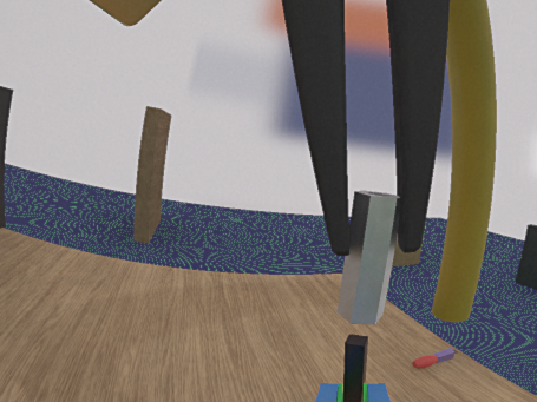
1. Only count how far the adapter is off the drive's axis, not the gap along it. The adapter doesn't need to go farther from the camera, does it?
No, it doesn't.

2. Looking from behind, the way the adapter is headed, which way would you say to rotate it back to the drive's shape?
Counterclockwise.

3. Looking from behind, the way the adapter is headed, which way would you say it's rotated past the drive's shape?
Clockwise.

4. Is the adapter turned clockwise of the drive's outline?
Yes.

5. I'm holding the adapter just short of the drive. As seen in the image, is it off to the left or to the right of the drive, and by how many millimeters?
To the right, 0.6 mm

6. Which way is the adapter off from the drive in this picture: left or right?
right

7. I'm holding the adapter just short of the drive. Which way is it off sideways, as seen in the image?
Right.

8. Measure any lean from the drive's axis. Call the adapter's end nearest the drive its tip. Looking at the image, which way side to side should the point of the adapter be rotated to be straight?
Right

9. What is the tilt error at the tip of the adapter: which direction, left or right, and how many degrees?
Left, 6°

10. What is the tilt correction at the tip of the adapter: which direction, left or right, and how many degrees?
Right, 6°
